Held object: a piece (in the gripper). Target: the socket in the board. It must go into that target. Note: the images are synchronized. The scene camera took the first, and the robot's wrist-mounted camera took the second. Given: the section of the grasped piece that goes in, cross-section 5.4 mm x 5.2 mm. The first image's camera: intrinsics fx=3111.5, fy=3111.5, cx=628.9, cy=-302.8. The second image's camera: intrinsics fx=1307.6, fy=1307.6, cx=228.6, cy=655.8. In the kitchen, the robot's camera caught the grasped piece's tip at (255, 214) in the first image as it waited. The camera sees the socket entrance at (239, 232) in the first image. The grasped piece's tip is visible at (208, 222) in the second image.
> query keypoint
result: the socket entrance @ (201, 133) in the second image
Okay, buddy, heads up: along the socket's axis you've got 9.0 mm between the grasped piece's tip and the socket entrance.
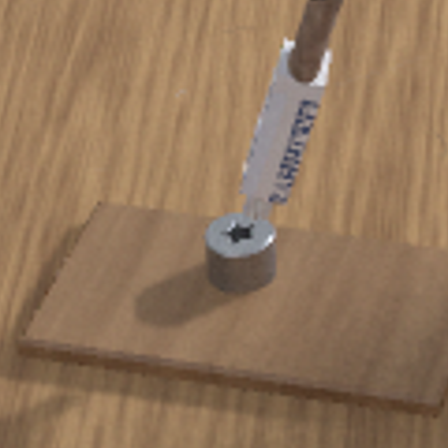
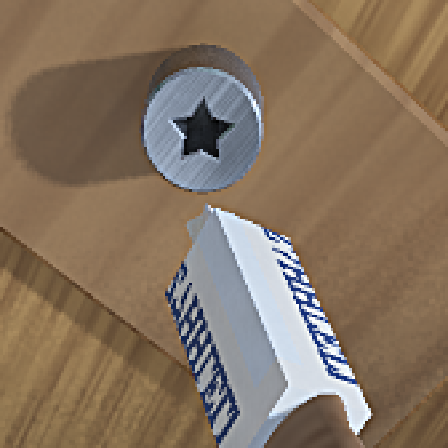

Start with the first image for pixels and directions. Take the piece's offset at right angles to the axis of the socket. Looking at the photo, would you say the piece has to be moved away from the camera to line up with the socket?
Yes
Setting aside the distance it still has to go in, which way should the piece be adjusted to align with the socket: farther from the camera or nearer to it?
Farther
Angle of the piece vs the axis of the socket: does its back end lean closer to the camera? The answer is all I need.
yes
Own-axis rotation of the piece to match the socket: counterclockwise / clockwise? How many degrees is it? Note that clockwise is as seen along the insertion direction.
clockwise, 11°
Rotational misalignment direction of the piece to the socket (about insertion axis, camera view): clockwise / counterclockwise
counterclockwise
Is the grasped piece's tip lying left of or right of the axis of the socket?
right
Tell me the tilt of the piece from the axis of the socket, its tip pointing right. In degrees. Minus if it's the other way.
-17
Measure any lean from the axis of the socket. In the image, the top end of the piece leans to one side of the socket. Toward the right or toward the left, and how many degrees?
Toward the right, 17°
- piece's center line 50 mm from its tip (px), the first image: (319, 19)
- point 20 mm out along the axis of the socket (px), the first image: (233, 151)
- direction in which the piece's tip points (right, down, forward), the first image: [-0.30, 0.82, 0.49]
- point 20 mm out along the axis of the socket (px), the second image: (194, 195)
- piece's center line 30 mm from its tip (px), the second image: (274, 385)
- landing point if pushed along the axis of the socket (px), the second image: (211, 193)
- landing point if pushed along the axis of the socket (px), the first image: (257, 250)
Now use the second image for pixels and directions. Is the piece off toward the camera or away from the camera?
away from the camera
